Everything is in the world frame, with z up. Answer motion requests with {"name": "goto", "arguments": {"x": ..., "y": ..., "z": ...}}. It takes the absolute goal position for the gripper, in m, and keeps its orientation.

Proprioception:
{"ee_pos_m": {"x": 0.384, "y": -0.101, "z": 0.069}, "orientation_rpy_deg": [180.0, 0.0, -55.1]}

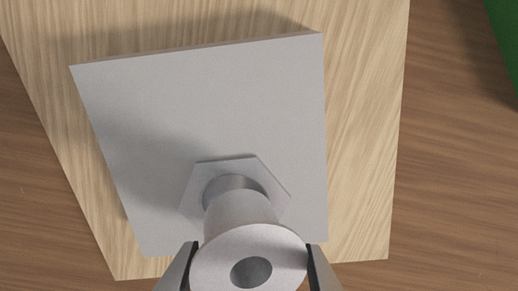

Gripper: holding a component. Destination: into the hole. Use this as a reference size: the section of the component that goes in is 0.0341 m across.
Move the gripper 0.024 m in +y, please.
{"name": "goto", "arguments": {"x": 0.384, "y": -0.077, "z": 0.069}}
